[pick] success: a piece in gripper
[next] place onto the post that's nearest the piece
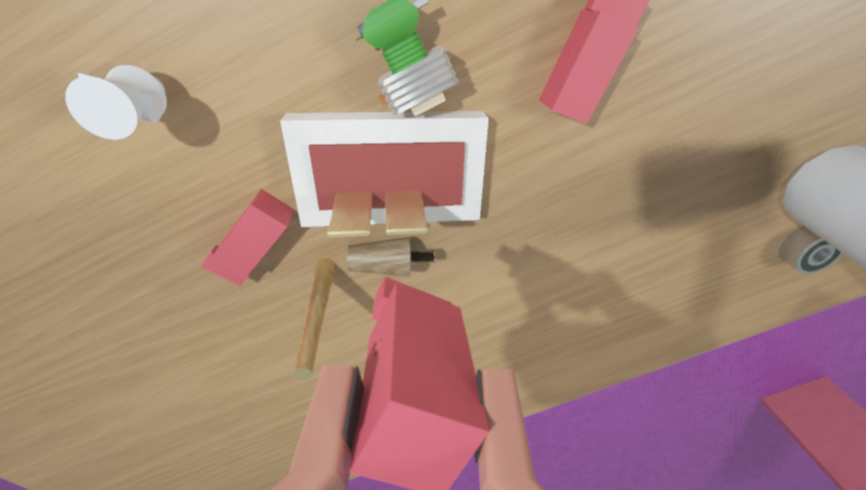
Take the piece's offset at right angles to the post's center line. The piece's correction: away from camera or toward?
Away from the camera.
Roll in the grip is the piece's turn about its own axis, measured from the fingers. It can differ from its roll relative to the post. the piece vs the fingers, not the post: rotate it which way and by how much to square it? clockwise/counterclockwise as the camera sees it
counterclockwise, 25°
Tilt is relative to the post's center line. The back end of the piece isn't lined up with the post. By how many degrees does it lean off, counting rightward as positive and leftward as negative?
-2°
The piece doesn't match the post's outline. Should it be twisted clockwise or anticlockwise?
anticlockwise
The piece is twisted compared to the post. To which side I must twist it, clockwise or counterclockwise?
Counterclockwise
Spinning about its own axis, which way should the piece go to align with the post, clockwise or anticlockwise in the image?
It should go anticlockwise.
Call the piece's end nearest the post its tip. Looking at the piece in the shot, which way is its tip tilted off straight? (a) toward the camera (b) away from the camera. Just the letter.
b
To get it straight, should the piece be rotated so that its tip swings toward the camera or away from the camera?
Toward the camera
